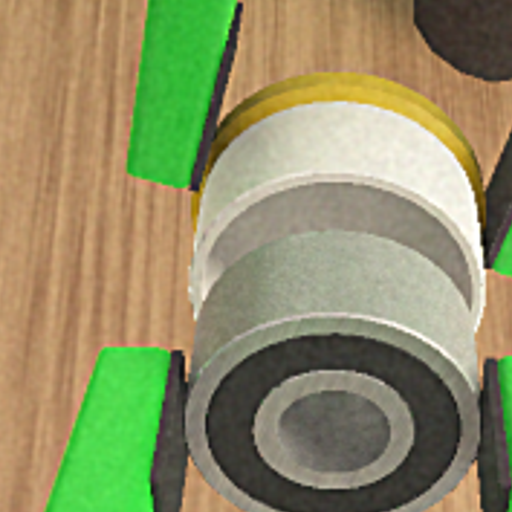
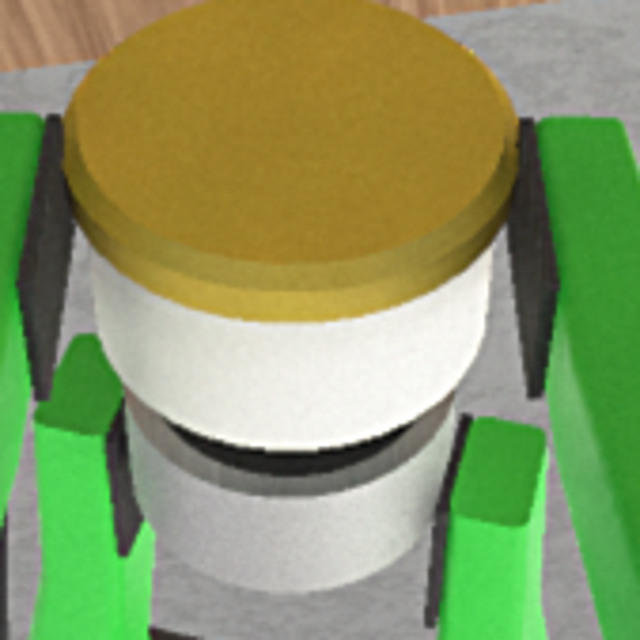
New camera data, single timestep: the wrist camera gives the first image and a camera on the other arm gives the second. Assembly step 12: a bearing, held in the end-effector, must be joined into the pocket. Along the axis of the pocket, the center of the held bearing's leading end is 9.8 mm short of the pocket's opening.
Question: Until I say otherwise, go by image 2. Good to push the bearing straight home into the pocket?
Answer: Yes. It's lined up and straight, so push it straight in.
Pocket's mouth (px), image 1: (338, 298)
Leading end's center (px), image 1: (336, 346)
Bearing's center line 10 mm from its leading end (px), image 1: (334, 399)
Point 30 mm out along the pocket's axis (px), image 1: (334, 457)
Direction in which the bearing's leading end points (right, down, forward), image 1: [-0.05, -0.67, 0.74]
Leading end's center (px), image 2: (291, 363)
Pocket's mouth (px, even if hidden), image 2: (292, 299)
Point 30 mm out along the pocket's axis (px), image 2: (292, 486)
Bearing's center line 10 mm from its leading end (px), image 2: (291, 425)
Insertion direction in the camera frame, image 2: [0.05, -0.74, -0.67]
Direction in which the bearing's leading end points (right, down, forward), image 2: [0.05, -0.74, -0.67]
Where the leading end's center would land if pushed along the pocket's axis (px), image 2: (291, 298)
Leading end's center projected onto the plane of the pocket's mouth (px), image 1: (337, 299)
